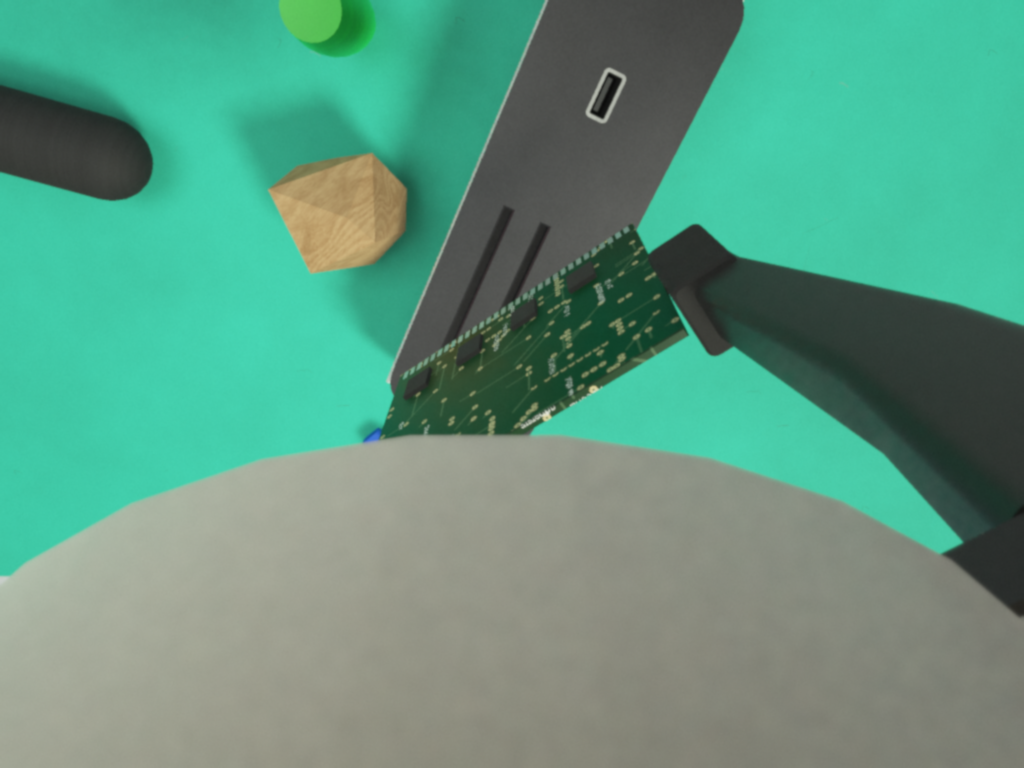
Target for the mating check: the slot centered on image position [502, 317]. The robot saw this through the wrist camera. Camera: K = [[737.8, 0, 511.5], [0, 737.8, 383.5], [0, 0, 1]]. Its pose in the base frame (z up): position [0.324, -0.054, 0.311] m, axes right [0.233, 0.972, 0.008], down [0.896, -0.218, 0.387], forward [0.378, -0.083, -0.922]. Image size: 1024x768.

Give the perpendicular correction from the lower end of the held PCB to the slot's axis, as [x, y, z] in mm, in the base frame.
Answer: [23.2, -8.4, 0.0]
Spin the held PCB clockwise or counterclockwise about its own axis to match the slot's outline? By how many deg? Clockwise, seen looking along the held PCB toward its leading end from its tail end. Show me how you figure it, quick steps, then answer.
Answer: Across its leading end, its midline runs from (406, 375) to (629, 228)
Matched to the slot, that would run from (460, 413) to (573, 179)
So it's rolled about 30° clockwise
So: counterclockwise, 30 degrees
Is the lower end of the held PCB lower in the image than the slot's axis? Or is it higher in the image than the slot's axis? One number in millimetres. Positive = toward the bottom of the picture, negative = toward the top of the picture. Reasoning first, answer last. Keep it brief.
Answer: Leading end at (512, 305), slot at (502, 317)
Gap along the axis ≈ 68.3 mm
Pushed straight in, it lands at (510, 242)
Its miss has a component of 75.3 px toward the top of the picture
Scale that way ≈ 3.07 px/mm
Offset = 75.3 / 3.07 = 24.5 mm
So: -24.5
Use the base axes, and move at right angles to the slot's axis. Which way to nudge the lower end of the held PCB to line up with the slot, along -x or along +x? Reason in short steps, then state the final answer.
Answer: Move right ≈ -2.7 mm, along [0.23, 0.97, 0.00]
Move toward the bottom of the picture ≈ 24.5 mm, along [0.97, -0.23, 0.00]
x: -2.7 × 0.23 + 24.5 × 0.97 = 23.1 mm
So: +x
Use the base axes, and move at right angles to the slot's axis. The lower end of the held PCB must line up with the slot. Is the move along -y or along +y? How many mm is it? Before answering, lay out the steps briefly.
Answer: Move right ≈ -2.7 mm, along [0.23, 0.97, 0.00]
Move toward the bottom of the picture ≈ 24.5 mm, along [0.97, -0.23, 0.00]
y: -2.7 × 0.97 + 24.5 × -0.23 = -8.3 mm
So: -y, 8.3 mm
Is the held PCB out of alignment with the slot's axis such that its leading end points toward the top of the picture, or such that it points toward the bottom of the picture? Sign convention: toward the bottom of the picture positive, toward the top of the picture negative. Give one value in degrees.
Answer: -4
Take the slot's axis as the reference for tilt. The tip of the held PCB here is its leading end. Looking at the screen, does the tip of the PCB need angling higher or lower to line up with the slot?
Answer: Lower
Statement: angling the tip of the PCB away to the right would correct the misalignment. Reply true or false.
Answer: false
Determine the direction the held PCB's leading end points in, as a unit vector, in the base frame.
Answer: [-0.06, 0.04, -1.00]
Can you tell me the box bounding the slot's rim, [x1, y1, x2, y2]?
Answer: [459, 224, 548, 401]
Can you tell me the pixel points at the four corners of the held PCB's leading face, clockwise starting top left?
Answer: (404, 372), (627, 225), (631, 231), (408, 377)
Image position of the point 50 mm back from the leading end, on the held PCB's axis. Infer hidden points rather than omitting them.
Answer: (507, 413)
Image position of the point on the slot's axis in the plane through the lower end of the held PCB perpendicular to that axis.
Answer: (501, 404)
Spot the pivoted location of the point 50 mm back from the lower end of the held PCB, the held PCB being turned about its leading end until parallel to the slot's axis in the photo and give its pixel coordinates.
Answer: (515, 393)
